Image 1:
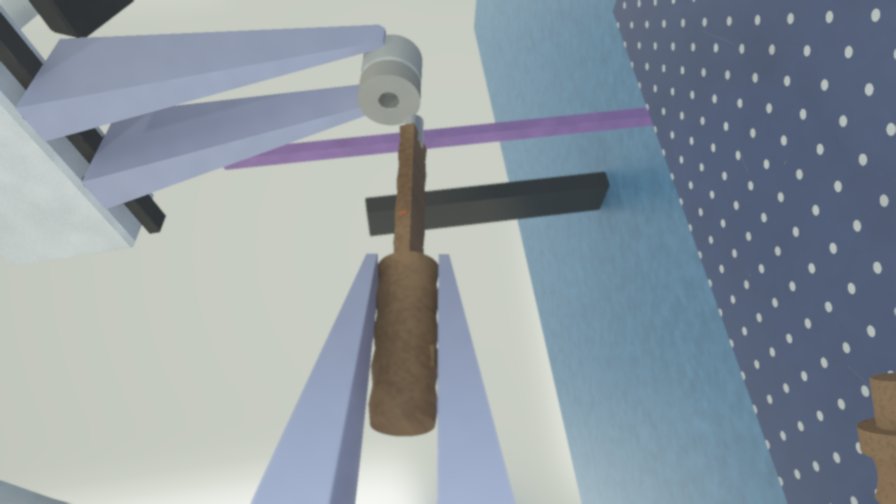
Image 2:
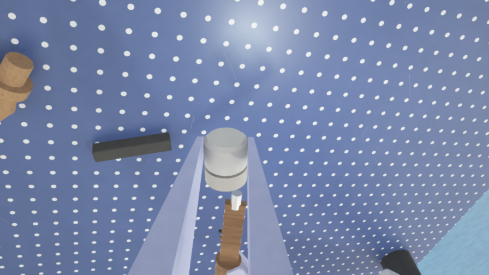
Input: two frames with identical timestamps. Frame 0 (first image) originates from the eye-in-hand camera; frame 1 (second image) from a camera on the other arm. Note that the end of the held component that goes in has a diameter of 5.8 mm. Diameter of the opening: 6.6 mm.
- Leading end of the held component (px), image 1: [414, 121]
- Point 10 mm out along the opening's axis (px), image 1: [387, 120]
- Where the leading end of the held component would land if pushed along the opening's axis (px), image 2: [237, 164]
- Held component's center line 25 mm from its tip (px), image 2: [232, 226]
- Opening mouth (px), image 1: [388, 100]
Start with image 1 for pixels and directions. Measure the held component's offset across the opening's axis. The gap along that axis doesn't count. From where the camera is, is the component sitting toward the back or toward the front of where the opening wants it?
front
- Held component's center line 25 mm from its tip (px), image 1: [411, 185]
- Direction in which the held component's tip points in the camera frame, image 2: [0.11, -0.84, -0.52]
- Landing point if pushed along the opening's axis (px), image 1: [416, 81]
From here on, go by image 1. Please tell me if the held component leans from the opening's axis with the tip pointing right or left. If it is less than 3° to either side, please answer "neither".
neither
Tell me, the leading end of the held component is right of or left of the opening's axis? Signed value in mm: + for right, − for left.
8
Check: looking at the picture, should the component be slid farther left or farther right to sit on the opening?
Farther left
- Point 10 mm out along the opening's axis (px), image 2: [226, 193]
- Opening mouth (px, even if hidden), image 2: [226, 177]
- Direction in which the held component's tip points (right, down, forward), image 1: [0.00, -0.82, 0.57]
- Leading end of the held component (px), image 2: [236, 193]
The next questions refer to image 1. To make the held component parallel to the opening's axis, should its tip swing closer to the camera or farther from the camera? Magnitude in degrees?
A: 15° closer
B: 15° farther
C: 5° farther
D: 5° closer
C
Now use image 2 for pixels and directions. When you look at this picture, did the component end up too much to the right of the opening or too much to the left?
right
